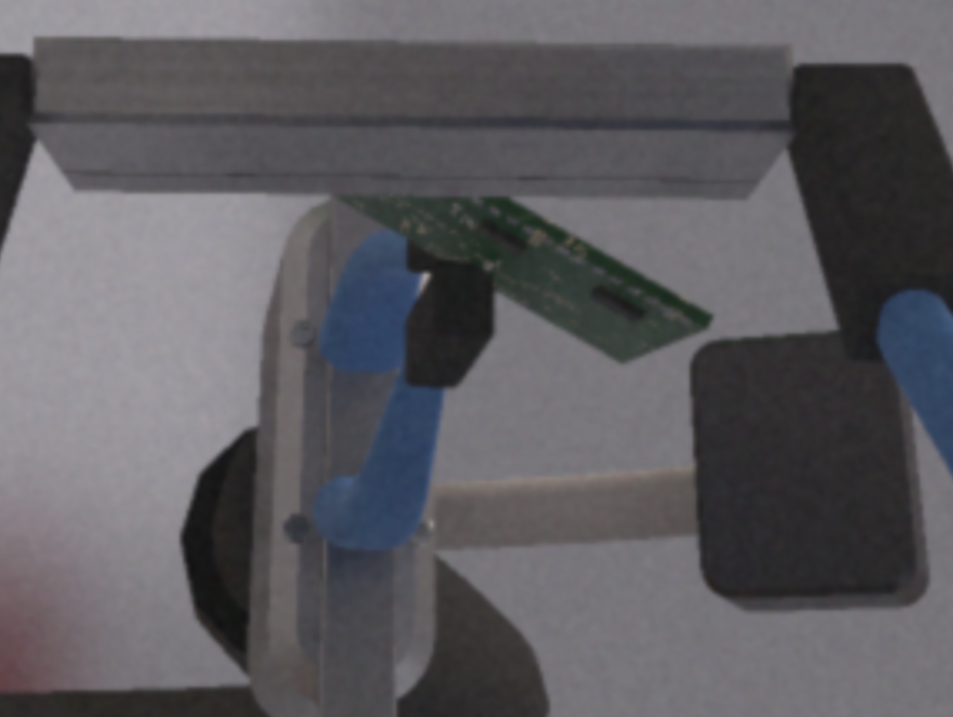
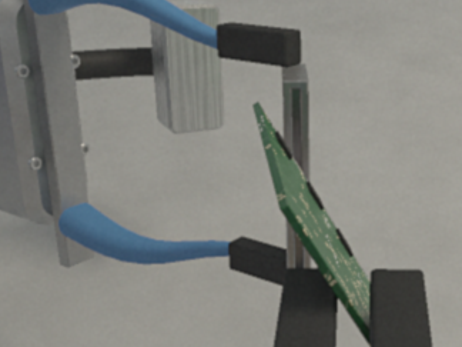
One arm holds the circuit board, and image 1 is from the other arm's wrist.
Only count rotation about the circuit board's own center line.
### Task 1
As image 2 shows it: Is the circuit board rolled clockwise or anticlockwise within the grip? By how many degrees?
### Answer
29.3 degrees anticlockwise
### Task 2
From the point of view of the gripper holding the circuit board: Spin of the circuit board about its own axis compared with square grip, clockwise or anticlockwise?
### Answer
anticlockwise
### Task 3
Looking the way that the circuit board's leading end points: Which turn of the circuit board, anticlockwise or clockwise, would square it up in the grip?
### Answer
clockwise
